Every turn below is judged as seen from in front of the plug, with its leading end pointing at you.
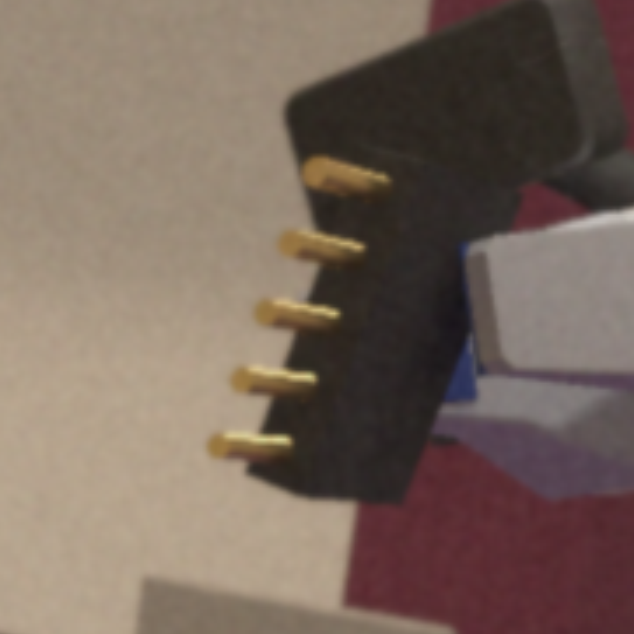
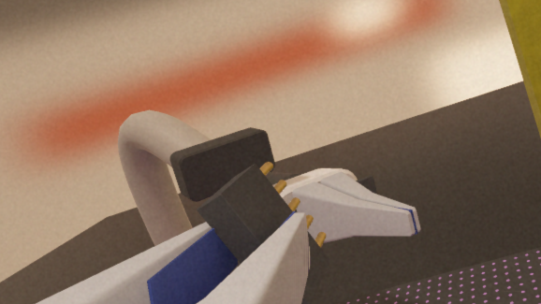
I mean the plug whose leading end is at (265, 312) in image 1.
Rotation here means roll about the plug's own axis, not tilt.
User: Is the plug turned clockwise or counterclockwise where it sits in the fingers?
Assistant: clockwise

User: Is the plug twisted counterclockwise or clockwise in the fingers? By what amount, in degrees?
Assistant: clockwise, 30°

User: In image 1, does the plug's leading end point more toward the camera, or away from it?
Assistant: toward
